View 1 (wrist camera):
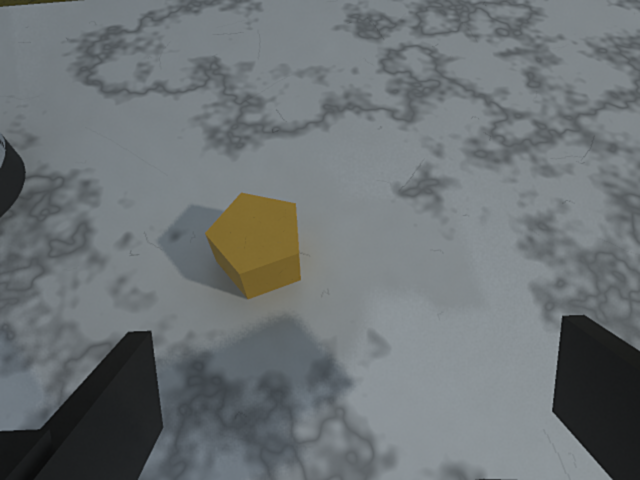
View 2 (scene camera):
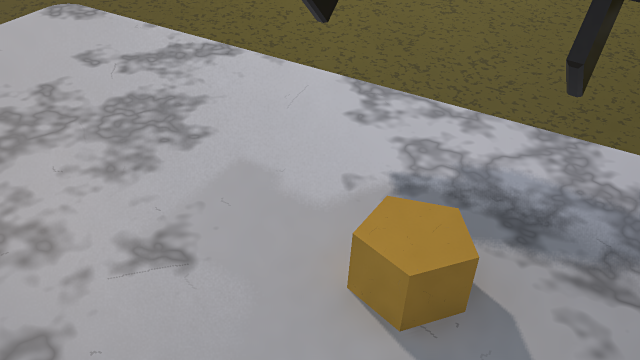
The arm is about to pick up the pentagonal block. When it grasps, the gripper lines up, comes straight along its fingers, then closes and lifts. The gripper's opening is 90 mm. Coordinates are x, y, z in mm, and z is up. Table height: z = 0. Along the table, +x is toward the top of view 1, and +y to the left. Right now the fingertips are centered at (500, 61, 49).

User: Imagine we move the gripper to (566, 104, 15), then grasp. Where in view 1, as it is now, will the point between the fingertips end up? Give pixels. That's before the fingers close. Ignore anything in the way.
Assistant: (229, 217)

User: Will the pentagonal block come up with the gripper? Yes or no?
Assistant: Yes

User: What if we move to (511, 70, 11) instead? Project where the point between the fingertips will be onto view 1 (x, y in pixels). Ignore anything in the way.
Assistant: (320, 369)

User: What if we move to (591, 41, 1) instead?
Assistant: (388, 187)
